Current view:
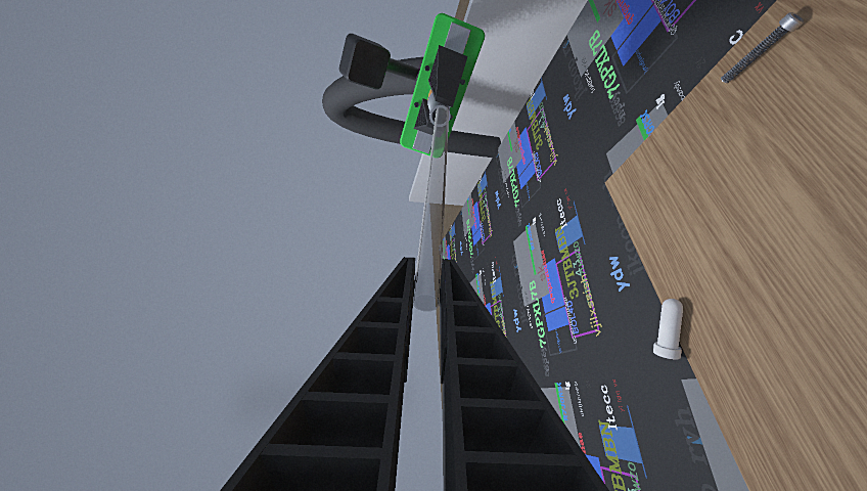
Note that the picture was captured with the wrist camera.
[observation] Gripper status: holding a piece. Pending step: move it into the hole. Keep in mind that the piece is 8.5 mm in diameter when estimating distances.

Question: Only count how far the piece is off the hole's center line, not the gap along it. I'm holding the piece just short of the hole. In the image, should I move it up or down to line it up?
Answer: down

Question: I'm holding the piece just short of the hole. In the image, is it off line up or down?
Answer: up

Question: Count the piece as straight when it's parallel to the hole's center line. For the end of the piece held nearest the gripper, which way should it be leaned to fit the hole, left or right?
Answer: right

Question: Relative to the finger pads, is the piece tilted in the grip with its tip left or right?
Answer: Right

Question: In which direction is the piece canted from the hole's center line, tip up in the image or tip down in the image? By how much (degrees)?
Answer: Up, 8.7 degrees

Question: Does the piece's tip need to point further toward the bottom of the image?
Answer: Yes

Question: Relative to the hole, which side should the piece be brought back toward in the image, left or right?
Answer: Left

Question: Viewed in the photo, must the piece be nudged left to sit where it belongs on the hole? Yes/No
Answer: Yes
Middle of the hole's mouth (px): (439, 116)
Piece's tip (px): (442, 112)
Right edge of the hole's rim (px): (447, 116)
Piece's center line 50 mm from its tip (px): (439, 146)
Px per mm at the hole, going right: 1.4

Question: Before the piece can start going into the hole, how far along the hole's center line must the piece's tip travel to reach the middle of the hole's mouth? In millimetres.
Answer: Hard to tell when looking along the axis: probably 18 to 45 mm. A side view would settle it.
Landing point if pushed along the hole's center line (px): (441, 105)
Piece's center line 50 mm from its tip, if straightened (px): (443, 132)
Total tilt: 9.1 degrees
